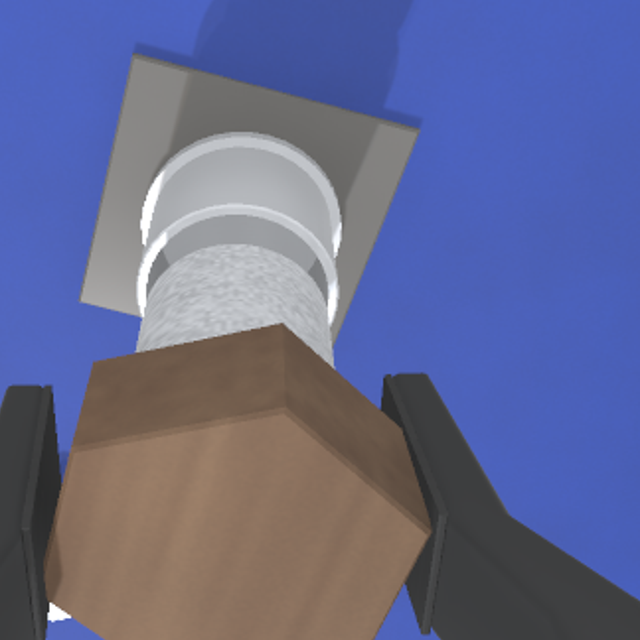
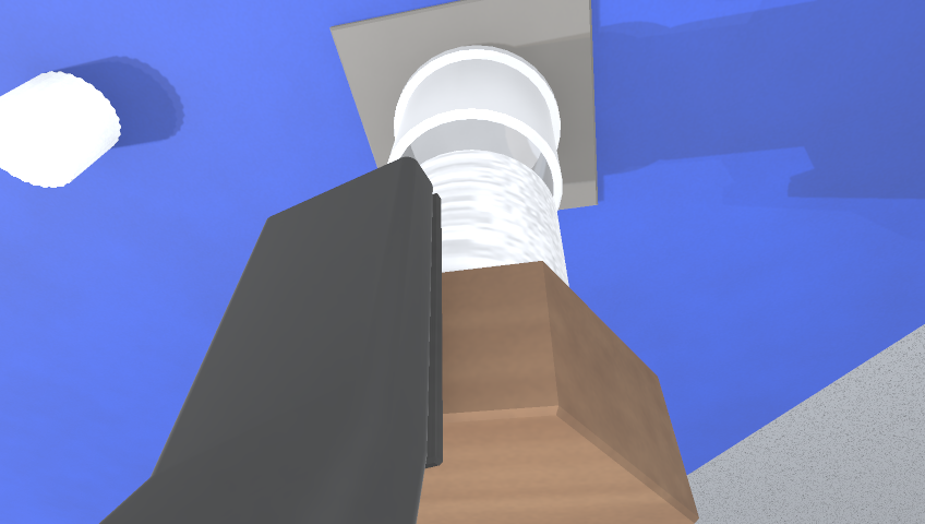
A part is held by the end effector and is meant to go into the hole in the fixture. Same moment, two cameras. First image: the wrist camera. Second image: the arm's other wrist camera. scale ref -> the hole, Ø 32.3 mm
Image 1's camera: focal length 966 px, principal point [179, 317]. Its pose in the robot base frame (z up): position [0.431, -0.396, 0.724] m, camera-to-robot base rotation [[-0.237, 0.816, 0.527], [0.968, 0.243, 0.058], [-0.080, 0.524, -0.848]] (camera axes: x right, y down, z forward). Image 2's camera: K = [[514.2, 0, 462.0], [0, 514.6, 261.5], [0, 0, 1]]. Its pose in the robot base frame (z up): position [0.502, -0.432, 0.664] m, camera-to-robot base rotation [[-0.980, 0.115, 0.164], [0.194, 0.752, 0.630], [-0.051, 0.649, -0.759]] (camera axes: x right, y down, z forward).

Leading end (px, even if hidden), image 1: [235, 321]
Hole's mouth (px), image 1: [236, 297]
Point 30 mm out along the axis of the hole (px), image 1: [230, 397]
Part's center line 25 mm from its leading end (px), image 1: [231, 411]
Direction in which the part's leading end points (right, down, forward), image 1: [0.07, -0.52, 0.85]
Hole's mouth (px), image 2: [472, 194]
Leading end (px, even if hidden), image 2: [473, 220]
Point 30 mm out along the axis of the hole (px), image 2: [465, 299]
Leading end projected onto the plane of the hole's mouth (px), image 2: [474, 193]
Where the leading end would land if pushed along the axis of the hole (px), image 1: [237, 295]
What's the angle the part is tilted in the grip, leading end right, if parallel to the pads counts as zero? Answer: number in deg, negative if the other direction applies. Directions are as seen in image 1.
5.8
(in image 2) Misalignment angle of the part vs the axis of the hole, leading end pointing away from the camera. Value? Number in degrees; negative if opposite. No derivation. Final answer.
-0.5
